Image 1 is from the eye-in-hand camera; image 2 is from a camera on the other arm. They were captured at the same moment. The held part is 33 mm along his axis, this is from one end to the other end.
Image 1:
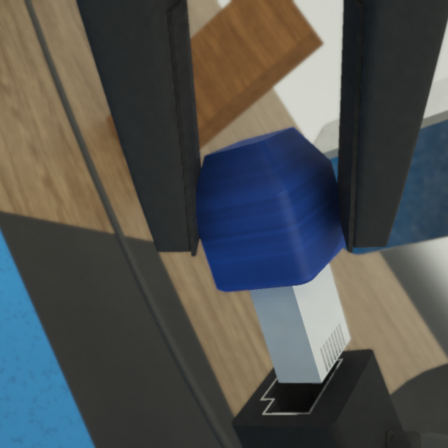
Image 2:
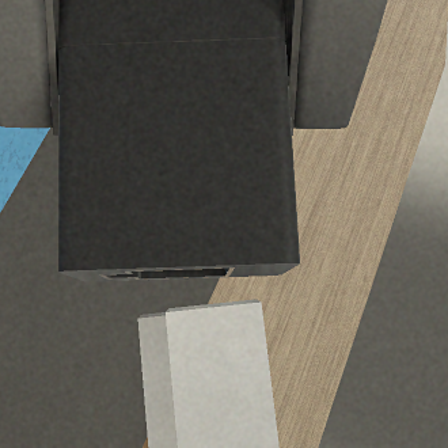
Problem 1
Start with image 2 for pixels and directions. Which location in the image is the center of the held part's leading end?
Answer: [213, 309]
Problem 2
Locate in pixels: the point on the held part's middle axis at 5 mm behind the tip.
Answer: [221, 379]
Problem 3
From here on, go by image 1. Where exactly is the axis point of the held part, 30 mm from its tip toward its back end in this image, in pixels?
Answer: [256, 160]
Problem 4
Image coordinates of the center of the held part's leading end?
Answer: [316, 361]
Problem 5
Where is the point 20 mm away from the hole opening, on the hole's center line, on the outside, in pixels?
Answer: [252, 262]
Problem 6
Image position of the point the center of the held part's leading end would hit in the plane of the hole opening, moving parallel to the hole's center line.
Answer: [323, 377]
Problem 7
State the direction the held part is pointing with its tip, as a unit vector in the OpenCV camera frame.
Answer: [0.29, 0.93, 0.21]
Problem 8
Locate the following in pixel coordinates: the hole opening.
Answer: [304, 386]
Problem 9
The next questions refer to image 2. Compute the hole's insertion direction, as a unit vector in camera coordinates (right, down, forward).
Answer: [-0.03, -0.96, 0.26]
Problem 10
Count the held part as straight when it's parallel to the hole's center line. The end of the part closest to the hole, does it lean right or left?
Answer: It leans left.
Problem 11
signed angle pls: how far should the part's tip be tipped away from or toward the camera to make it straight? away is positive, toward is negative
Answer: -3°
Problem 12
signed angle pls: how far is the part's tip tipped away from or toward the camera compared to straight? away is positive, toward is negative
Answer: +3°
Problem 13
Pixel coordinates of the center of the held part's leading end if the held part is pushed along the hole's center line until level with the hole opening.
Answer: [212, 271]
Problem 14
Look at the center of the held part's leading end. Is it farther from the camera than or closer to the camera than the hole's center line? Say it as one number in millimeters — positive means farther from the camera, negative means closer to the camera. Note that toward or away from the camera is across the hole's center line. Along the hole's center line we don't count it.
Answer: -1.8
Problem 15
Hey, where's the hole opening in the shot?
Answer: [181, 273]
